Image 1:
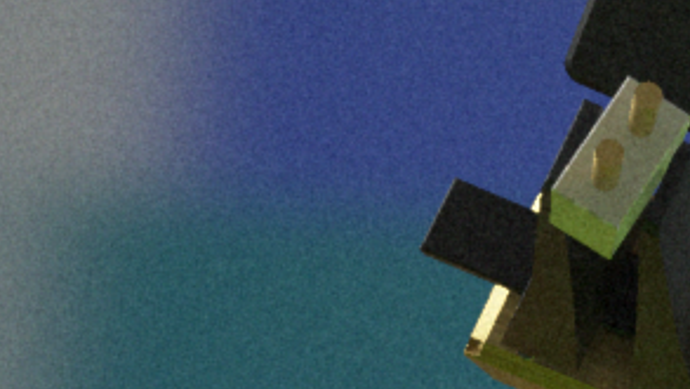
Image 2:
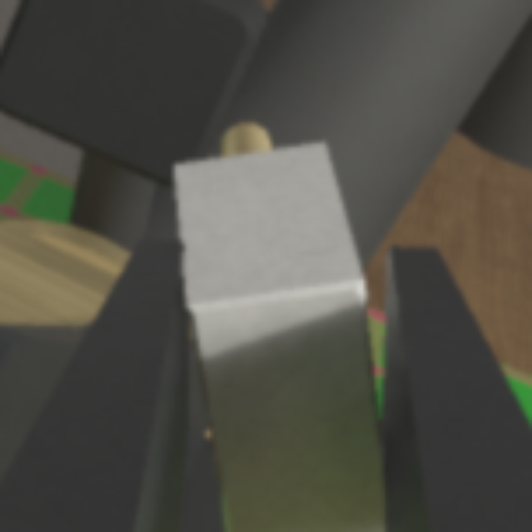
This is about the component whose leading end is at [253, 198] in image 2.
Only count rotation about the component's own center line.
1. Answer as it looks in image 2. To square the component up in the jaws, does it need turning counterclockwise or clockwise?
Clockwise
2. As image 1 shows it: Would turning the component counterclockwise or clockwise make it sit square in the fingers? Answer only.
Counterclockwise
